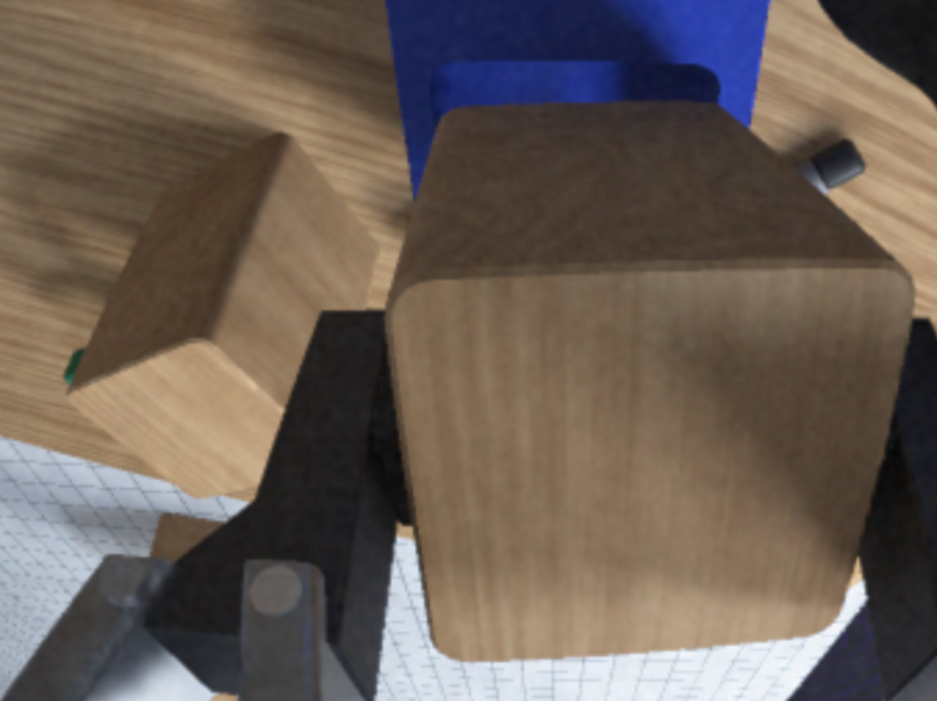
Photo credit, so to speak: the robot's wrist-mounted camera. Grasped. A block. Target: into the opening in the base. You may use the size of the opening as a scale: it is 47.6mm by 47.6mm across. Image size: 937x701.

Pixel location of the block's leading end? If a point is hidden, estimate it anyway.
[586, 239]
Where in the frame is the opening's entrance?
[574, 177]
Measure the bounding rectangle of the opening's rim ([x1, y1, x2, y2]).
[426, 63, 723, 276]
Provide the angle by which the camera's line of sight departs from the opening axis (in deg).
37.2
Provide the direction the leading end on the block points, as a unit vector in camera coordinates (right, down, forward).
[-0.06, -0.51, 0.86]
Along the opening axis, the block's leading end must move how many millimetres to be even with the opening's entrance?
16 mm
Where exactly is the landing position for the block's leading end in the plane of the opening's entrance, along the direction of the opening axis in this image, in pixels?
[585, 180]
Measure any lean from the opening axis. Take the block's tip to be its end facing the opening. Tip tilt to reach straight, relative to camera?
20.9° toward the camera.
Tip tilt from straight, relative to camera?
20.9° away from the camera.
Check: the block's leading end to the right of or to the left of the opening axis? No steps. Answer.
Right
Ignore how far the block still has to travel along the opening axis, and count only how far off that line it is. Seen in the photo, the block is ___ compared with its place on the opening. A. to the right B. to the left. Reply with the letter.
A
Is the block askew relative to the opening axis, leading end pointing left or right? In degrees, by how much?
4.9 deg left
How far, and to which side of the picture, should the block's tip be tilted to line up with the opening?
4.9° to the right
